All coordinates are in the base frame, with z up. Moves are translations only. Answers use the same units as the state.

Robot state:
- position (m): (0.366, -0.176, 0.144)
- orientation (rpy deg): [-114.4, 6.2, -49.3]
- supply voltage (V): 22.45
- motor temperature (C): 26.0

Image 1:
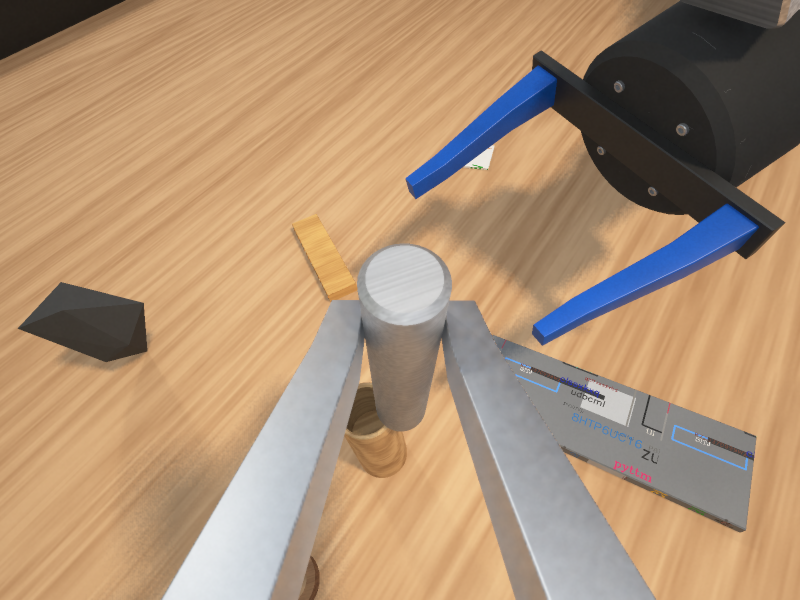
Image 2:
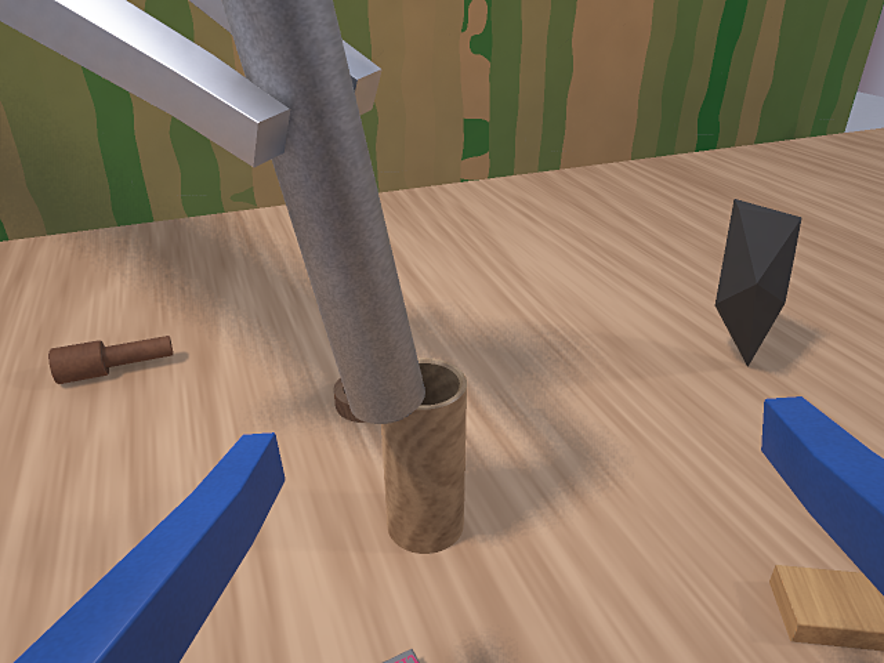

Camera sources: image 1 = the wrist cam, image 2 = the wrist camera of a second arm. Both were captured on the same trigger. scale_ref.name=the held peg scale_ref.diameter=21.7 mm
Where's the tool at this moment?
(0.366, -0.176, 0.144)
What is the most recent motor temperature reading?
26.0 C
